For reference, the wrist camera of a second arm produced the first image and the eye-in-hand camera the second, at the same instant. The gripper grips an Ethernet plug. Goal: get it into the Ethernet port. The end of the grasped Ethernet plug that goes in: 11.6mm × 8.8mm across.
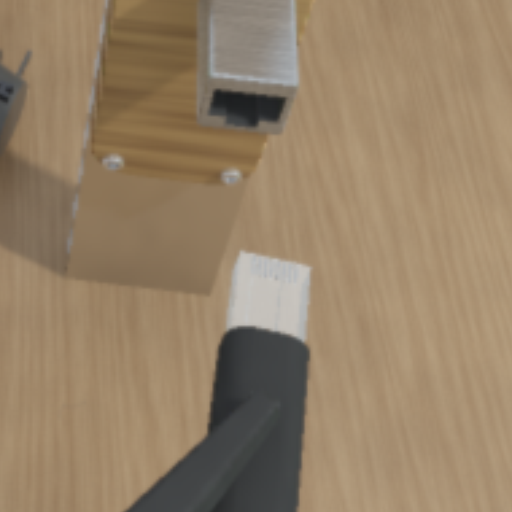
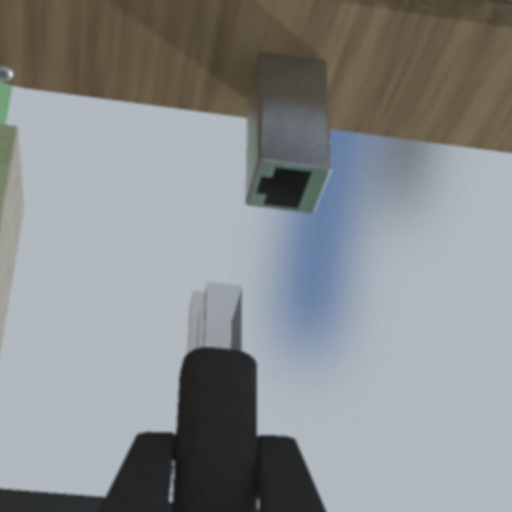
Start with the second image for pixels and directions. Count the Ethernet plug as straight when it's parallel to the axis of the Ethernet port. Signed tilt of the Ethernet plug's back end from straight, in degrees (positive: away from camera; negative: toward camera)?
-6°
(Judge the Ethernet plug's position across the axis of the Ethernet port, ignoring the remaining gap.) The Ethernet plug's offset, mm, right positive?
-13 mm
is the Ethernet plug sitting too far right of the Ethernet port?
no
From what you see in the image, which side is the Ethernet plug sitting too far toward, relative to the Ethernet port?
The left
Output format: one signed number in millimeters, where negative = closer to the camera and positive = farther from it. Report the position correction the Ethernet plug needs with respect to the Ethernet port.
-4
